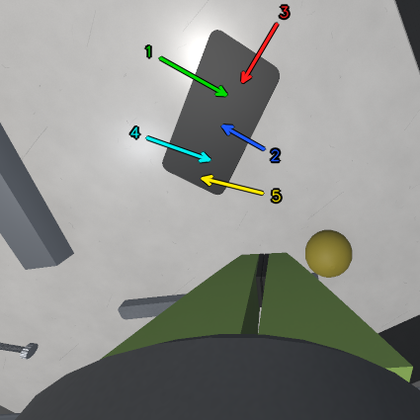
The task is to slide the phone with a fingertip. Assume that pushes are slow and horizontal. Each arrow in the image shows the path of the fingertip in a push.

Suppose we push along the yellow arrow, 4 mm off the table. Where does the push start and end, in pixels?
From (262, 193) to (202, 178)

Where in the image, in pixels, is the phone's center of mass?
(218, 122)

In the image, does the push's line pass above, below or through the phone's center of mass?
Below it

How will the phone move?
It slides, and turns clockwise by about 25° (seen from above).
